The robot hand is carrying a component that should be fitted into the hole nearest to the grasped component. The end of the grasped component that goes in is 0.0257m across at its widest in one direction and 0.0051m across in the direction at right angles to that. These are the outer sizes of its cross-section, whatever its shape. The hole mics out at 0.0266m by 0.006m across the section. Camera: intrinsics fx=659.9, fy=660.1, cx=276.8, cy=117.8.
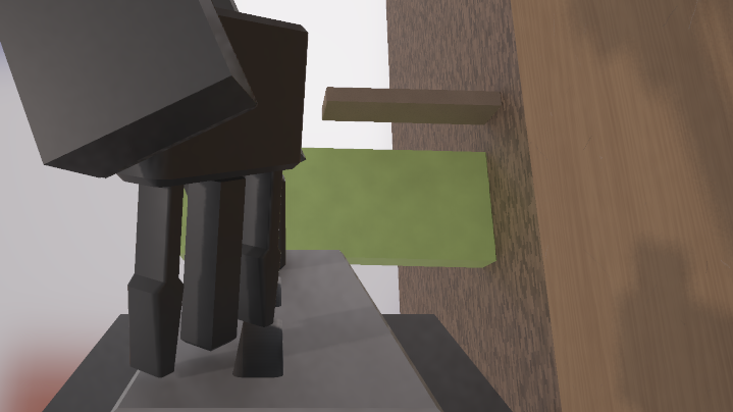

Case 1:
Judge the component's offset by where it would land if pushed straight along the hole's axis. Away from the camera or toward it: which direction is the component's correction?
Away from the camera.
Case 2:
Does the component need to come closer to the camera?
No.
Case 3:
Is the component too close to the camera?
Yes.
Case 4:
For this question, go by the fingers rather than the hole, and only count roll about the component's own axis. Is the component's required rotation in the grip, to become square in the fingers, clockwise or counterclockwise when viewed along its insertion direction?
Counterclockwise
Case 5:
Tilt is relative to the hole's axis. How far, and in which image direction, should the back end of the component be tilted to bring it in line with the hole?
3° to the left
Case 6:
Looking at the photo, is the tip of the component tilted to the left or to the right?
To the left.
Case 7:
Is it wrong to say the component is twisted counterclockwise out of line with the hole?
Yes
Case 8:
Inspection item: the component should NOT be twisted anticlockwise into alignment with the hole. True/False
False
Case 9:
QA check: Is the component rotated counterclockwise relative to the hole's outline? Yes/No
No
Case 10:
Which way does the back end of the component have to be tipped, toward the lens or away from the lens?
Away from the lens
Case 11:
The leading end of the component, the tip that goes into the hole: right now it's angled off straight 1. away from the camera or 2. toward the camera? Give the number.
1
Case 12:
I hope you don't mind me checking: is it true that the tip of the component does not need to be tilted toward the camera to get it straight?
No
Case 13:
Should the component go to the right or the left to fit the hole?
It should go to the right.
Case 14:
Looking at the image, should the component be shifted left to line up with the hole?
No
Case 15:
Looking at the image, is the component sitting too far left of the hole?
Yes
